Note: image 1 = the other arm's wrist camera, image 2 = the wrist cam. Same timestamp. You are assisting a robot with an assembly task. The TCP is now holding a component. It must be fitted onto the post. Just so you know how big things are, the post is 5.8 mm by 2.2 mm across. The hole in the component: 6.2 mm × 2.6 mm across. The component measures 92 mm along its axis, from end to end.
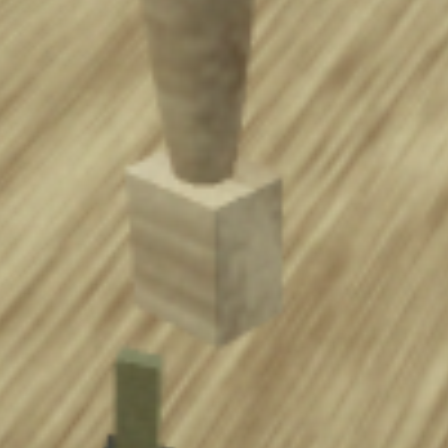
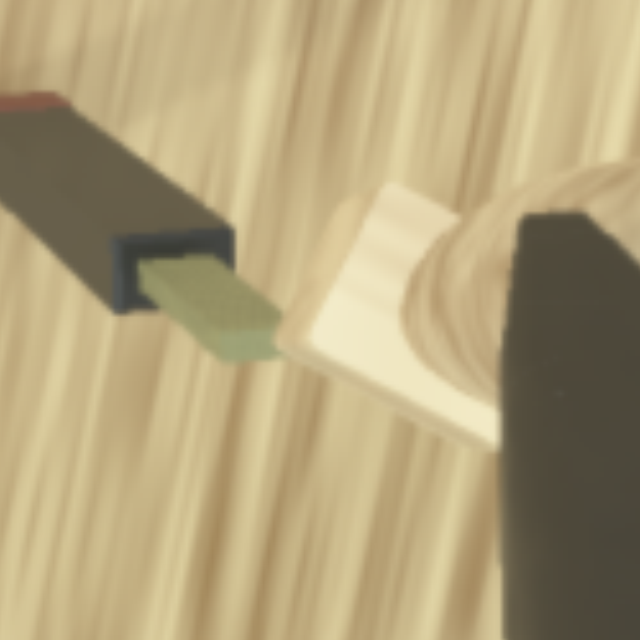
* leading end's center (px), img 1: (208, 309)
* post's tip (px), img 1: (139, 357)
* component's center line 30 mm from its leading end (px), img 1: (199, 65)
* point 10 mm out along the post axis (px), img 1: (141, 304)
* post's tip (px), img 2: (261, 345)
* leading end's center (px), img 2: (406, 323)
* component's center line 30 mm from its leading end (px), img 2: (498, 314)
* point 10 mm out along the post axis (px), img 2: (308, 384)
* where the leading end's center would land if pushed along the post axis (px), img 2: (364, 293)
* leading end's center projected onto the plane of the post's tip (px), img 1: (203, 353)

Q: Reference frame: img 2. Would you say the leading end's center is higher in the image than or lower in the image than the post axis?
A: higher

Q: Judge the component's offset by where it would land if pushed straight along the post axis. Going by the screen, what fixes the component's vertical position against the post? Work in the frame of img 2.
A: Bring it lower

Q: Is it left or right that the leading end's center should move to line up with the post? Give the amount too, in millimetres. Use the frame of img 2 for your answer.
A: left, 7.4 mm

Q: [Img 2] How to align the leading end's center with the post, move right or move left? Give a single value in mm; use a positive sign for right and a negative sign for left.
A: -7.4

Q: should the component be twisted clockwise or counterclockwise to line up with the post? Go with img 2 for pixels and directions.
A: counterclockwise

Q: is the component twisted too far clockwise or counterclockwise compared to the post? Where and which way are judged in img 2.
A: clockwise

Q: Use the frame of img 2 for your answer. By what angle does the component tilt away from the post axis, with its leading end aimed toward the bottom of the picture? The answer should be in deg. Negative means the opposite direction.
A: 15

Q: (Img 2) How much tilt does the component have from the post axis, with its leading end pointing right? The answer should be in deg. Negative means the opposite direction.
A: 10

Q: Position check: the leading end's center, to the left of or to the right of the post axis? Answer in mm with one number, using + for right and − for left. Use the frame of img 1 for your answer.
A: 8.0

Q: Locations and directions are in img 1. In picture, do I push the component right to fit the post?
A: No
